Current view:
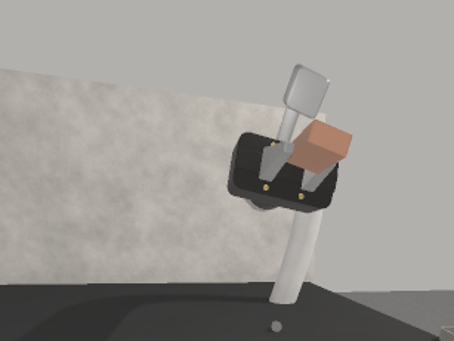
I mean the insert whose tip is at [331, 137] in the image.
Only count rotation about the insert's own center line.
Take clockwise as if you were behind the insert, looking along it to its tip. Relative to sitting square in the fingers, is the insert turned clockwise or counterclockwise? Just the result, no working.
counterclockwise

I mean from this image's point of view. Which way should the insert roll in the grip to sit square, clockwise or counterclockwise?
counterclockwise

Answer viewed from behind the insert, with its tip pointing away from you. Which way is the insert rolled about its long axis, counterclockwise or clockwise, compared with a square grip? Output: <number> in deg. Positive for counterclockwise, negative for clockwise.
6

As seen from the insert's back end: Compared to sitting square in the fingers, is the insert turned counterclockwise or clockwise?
counterclockwise
